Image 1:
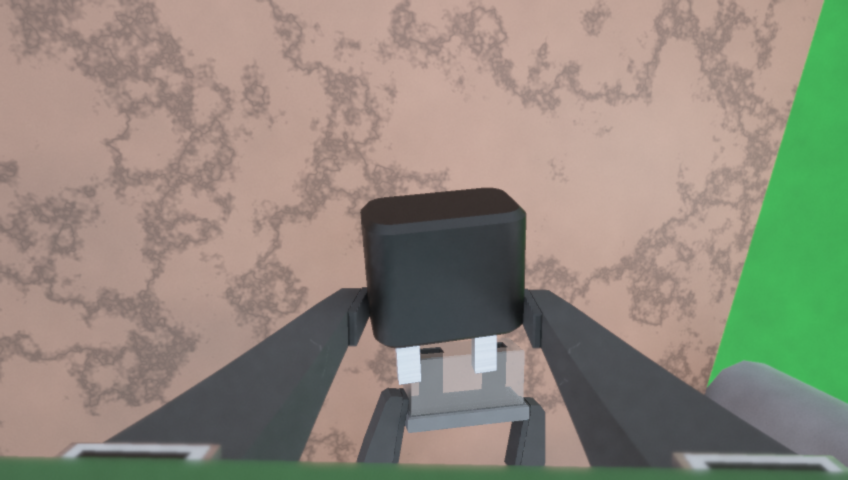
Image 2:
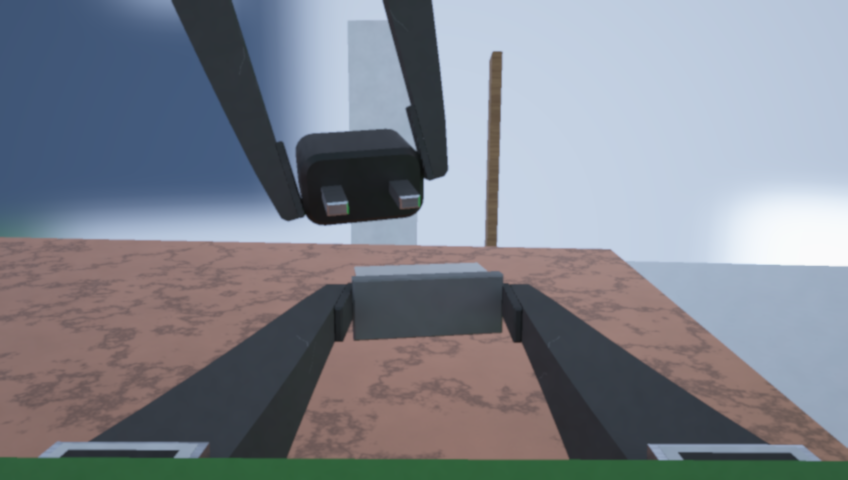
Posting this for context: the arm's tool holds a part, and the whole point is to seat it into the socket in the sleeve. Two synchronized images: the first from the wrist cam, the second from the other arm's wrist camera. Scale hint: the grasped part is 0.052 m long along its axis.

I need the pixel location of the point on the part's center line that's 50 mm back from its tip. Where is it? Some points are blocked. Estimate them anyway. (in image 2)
(351, 163)
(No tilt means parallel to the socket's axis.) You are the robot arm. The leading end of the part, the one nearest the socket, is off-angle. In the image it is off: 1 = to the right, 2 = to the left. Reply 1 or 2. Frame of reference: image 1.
1
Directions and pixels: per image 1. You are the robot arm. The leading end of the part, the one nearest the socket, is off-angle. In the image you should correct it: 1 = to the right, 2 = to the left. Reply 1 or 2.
2
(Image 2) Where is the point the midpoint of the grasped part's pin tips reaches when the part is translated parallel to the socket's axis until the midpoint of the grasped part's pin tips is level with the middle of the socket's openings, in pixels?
(375, 206)
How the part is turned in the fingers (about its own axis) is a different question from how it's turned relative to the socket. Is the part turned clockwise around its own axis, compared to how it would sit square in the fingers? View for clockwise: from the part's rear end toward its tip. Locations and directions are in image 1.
no
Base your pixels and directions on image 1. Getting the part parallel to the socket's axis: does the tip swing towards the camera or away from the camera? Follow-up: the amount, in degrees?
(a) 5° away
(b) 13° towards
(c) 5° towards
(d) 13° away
b
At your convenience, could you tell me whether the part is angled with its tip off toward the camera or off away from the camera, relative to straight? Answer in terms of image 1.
Away
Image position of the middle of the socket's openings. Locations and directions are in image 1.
(463, 347)
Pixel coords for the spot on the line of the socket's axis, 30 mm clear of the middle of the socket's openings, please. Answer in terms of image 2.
(404, 265)
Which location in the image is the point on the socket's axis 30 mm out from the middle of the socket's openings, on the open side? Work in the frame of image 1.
(464, 259)
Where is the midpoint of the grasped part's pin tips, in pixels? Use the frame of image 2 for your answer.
(374, 205)
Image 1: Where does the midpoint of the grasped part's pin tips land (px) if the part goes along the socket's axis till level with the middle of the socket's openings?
(446, 380)
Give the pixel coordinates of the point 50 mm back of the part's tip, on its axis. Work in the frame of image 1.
(441, 210)
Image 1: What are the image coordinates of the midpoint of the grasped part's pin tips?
(446, 374)
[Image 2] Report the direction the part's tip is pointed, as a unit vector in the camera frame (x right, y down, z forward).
[0.25, 0.37, -0.89]
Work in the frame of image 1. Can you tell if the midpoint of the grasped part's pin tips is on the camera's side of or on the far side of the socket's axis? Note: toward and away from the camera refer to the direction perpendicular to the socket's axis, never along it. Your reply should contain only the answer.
camera's side
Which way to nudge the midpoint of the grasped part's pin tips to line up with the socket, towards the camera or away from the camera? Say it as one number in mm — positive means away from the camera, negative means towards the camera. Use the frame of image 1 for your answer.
27
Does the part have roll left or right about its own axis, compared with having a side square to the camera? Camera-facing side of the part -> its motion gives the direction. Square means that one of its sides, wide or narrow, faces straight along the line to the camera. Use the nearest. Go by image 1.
right
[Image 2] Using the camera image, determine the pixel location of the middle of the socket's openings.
(416, 286)
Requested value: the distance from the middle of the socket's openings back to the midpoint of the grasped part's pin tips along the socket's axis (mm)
2 mm
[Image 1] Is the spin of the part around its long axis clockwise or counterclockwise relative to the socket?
clockwise
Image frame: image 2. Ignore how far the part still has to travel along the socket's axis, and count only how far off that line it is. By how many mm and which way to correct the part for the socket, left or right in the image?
12 mm right
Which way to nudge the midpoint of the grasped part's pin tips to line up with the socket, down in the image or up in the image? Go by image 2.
down
